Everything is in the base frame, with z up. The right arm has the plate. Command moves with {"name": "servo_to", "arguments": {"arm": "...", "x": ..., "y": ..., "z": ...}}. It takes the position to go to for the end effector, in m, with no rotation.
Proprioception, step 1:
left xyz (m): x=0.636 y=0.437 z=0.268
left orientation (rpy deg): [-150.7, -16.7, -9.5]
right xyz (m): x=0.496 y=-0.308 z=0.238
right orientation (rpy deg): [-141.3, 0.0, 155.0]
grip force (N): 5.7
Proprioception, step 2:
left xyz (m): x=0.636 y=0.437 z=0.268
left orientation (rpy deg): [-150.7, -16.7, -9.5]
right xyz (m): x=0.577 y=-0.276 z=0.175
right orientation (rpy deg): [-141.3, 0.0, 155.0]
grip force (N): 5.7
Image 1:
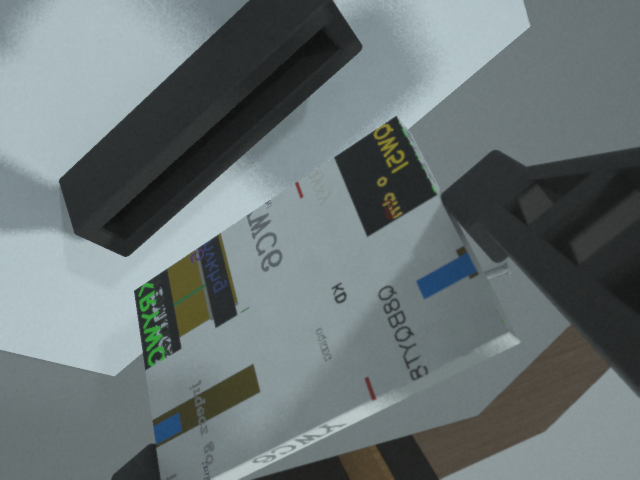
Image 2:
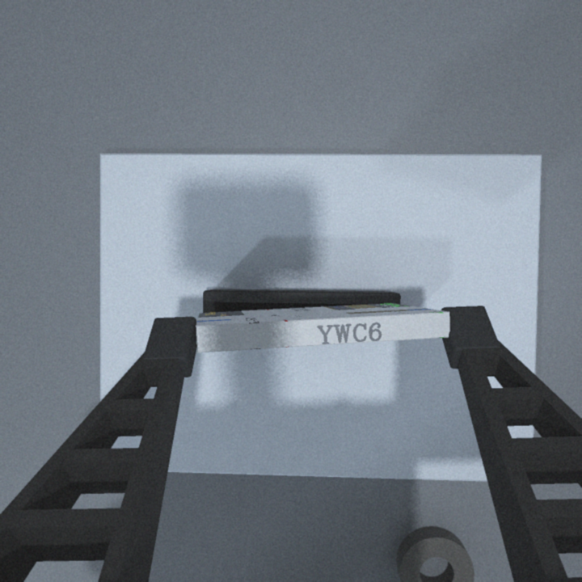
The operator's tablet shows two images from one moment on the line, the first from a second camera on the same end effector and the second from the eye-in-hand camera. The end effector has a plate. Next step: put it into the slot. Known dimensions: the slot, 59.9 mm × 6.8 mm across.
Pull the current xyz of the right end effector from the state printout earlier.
x=0.577 y=-0.276 z=0.175
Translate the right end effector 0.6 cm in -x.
{"name": "servo_to", "arguments": {"arm": "right", "x": 0.571, "y": -0.276, "z": 0.175}}
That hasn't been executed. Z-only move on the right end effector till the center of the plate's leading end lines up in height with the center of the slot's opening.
{"name": "servo_to", "arguments": {"arm": "right", "x": 0.577, "y": -0.276, "z": 0.153}}
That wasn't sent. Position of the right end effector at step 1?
x=0.496 y=-0.308 z=0.238
